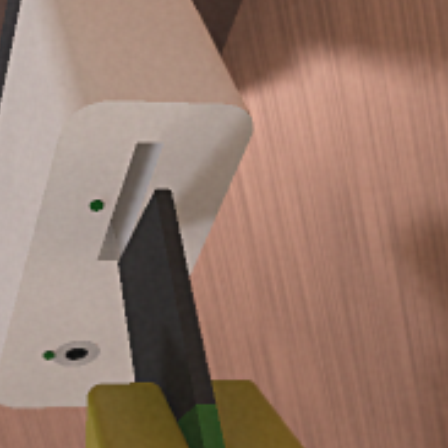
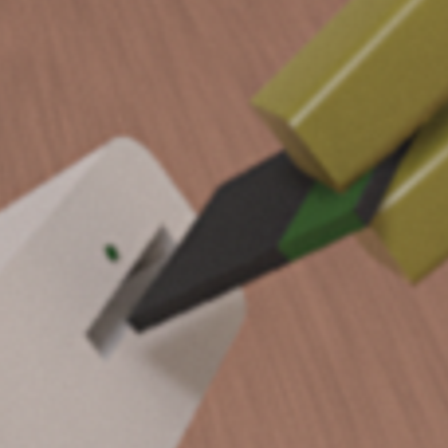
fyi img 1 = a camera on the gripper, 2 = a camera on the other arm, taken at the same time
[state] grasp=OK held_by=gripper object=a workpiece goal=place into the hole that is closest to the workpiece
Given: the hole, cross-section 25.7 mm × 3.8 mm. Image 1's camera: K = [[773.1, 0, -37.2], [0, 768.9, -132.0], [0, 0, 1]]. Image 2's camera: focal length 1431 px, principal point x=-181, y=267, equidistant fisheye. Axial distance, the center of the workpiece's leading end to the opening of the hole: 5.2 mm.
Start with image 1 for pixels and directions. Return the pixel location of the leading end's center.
x=142, y=227
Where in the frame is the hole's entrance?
x=128, y=204
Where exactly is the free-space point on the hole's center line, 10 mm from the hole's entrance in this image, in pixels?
x=148, y=272
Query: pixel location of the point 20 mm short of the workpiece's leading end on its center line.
x=173, y=406
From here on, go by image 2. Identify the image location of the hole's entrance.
x=136, y=288
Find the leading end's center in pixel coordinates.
x=179, y=257
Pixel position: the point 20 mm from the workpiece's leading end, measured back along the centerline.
x=312, y=188
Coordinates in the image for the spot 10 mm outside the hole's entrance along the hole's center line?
x=208, y=248
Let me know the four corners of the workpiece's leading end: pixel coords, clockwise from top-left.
x=216, y=185, x=228, y=199, x=136, y=336, x=123, y=321
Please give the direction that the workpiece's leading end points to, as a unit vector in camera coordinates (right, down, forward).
[-0.46, 0.33, 0.82]
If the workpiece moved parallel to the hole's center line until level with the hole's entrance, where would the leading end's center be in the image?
x=142, y=277
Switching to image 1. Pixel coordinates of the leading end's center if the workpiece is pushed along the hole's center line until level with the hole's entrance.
x=131, y=193
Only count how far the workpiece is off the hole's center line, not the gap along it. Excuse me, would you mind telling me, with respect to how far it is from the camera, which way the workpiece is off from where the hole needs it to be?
Too near the camera
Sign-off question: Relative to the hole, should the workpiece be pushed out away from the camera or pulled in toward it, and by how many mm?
Out away from the camera, 2 mm
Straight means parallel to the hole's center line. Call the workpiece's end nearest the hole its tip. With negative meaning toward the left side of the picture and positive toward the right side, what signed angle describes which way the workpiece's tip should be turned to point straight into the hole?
-7°
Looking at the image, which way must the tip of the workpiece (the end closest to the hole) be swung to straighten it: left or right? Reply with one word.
left
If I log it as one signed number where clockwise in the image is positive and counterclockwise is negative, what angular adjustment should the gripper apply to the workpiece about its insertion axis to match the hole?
4°
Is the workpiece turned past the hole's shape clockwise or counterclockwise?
counterclockwise
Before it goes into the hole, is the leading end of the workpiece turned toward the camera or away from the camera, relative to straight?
toward
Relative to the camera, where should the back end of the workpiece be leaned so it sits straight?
Toward the camera
